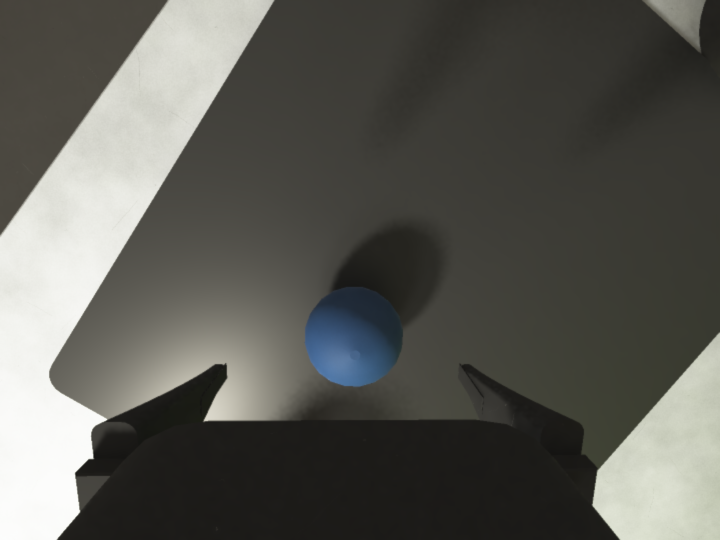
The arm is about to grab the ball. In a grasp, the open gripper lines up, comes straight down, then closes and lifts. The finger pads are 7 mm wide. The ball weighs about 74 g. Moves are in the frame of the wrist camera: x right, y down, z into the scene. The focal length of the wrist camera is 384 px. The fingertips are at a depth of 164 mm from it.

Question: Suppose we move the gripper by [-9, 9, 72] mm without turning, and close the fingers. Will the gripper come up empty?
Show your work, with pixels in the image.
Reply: Open fingertips: [254, 353] and [414, 354]
Their height above the table: 39 mm
Way in: clear.
The fingers overlap it by 22 mm from their tips.
Width at the pads: 56 mm
Once gripped, the pads press on it about 20° from head-on.
Weight: about 74 g
Center of mass: [353, 335], 9 mm horizontally from the middle of where it's gripped
The pads can hold that.
Answer: No

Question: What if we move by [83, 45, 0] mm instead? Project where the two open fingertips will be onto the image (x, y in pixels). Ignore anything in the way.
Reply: [422, 476] and [649, 473]

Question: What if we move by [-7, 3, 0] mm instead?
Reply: [210, 378] and [442, 378]
